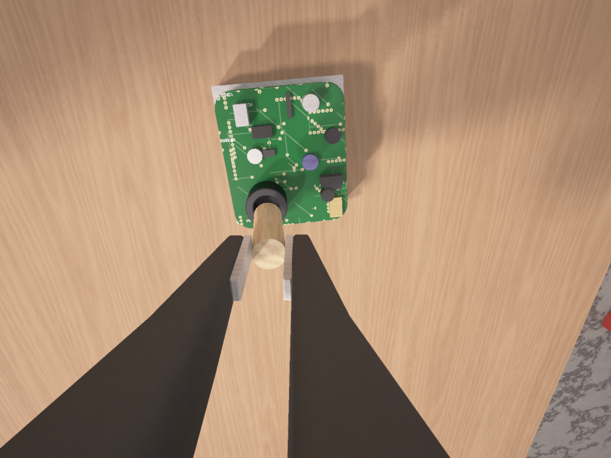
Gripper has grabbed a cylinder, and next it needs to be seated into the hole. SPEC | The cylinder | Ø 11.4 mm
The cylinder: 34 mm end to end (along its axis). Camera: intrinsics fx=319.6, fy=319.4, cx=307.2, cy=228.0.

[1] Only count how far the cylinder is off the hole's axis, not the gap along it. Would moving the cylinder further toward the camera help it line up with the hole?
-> No
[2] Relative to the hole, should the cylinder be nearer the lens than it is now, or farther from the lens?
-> Farther
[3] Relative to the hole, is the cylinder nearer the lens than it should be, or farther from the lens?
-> Nearer
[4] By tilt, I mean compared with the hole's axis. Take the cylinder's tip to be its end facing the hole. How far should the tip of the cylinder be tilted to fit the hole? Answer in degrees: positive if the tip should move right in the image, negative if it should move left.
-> +3°
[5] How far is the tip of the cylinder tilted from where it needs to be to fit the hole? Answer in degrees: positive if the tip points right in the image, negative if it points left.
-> -3°
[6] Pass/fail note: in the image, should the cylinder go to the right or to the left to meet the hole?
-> To the left
